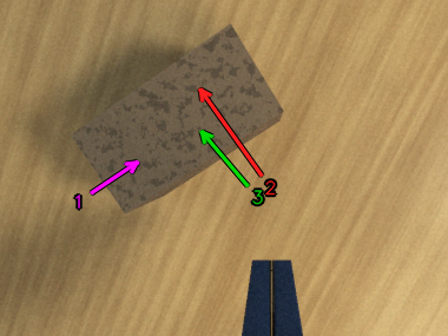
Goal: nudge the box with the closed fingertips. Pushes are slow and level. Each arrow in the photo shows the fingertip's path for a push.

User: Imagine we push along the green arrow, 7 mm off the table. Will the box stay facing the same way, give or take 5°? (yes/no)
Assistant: yes
